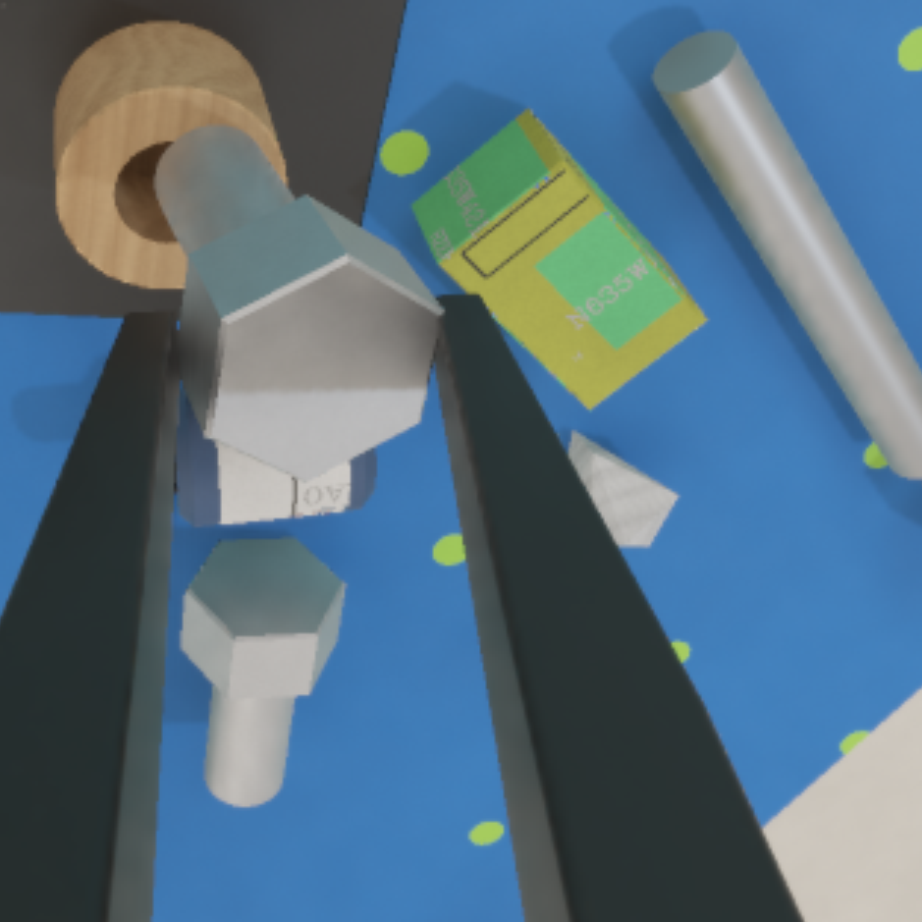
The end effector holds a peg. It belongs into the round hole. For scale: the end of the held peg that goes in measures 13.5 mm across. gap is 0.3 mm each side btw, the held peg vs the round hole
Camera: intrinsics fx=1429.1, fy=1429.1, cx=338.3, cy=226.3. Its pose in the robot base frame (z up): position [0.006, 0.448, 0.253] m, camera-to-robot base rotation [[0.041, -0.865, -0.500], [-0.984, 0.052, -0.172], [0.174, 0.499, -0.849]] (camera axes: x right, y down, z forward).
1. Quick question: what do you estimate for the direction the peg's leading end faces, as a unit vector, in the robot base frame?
[-0.03, 0.16, -0.99]

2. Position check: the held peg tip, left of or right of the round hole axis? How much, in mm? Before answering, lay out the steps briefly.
Leading end at [211, 177], round hole at [173, 193]
Gap along the axis ≈ 2.6 mm
Pushed straight in, it lands at [208, 167]
Its miss has a component of 39.9 px right
Scale that way ≈ 8.41 px/mm
Offset = 39.9 / 8.41 = 4.7 mm
Answer: right, 4.7 mm

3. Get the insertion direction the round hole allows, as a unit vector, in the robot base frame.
[0.00, 0.00, -1.00]

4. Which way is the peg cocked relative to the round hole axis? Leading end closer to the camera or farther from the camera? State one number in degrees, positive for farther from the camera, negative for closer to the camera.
0

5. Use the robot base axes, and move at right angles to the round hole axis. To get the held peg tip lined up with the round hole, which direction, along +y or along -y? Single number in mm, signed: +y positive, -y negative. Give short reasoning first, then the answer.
Move right ≈ -4.8 mm, along [0.15, -0.99, 0.00]
Move farther from the camera ≈ 2.7 mm, along [-0.99, -0.15, 0.00]
y: -4.8 × -0.99 + 2.7 × -0.15 = 4.3 mm
Answer: +4.3

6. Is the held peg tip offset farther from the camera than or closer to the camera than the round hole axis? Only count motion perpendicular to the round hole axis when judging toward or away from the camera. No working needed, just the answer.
closer

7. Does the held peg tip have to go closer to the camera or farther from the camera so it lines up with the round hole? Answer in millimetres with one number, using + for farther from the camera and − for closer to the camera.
+2.7

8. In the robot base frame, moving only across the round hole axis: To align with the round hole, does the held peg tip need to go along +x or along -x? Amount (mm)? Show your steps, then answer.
Move right ≈ -4.8 mm, along [0.15, -0.99, 0.00]
Move farther from the camera ≈ 2.7 mm, along [-0.99, -0.15, 0.00]
x: -4.8 × 0.15 + 2.7 × -0.99 = -3.4 mm
Answer: -x, 3.4 mm

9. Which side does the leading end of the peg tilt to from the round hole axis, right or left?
left

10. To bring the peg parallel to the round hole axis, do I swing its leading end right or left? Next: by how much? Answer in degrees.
right, 9°
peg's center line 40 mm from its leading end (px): [318, 359]
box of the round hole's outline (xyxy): [114, 141, 231, 243]
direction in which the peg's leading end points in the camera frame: [-0.33, -0.46, 0.83]
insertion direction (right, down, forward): [-0.17, -0.50, 0.85]
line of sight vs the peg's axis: 30°
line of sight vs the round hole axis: 29°
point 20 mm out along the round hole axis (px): [187, 282]
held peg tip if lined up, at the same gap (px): [174, 204]
